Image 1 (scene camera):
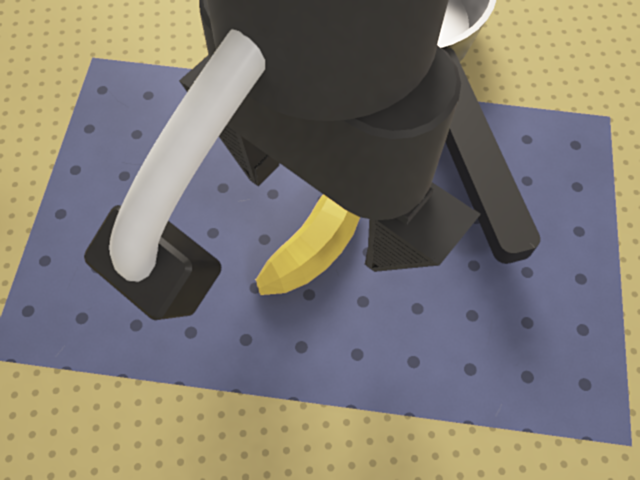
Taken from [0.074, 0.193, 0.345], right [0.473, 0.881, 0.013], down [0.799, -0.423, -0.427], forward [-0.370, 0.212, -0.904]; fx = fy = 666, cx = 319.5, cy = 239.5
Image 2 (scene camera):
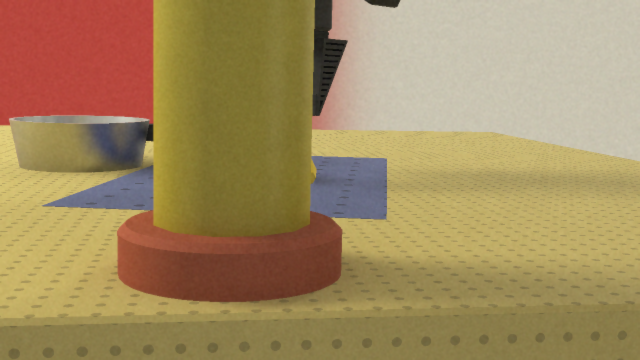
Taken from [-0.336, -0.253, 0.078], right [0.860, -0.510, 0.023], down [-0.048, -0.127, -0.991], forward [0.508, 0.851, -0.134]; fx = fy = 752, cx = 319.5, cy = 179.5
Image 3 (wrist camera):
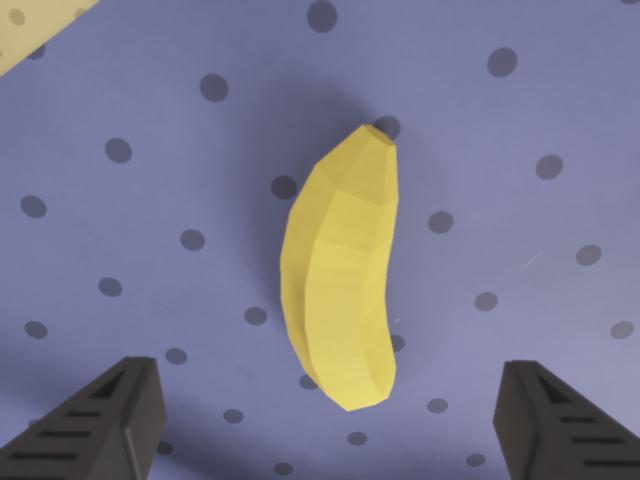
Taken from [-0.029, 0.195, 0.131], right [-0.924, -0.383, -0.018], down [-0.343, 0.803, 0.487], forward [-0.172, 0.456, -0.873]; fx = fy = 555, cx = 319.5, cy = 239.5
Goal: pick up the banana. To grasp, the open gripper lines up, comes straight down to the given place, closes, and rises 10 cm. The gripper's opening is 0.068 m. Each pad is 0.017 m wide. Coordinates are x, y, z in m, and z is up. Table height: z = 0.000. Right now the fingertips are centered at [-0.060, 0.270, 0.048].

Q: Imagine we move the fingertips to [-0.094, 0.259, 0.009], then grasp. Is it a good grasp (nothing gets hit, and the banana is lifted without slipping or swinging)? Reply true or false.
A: false

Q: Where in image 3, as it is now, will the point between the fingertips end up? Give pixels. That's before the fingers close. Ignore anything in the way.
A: [466, 293]

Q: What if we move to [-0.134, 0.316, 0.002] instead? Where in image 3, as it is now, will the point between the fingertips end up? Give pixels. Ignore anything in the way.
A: [479, 448]
